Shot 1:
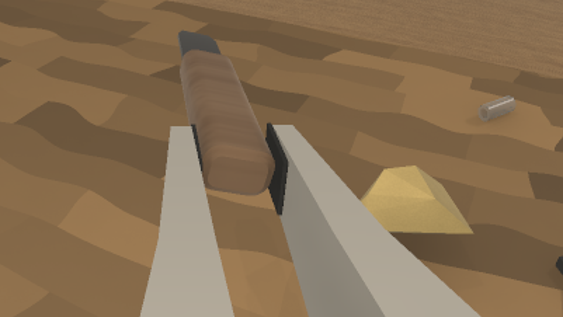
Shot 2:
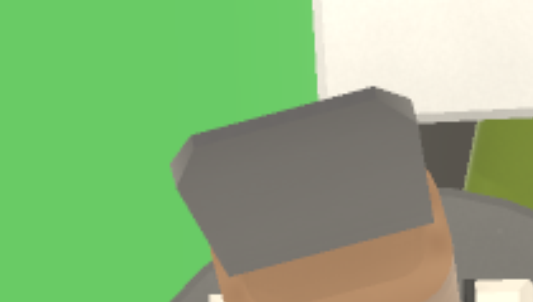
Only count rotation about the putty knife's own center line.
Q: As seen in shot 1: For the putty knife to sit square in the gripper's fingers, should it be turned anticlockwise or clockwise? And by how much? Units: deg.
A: 12.0° anticlockwise
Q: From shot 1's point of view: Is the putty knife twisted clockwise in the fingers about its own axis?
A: yes
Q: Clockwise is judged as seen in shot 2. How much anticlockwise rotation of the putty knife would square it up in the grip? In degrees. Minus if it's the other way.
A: -12.0
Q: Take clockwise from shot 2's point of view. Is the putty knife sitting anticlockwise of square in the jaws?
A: yes
